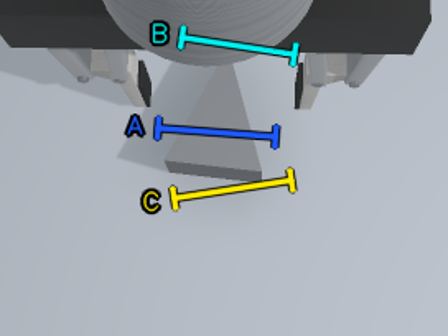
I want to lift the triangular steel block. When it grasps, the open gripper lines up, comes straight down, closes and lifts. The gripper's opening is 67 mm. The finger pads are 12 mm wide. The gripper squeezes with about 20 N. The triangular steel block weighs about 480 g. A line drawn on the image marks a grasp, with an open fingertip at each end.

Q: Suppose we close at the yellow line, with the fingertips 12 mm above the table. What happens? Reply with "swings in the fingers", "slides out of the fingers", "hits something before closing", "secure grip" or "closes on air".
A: slides out of the fingers
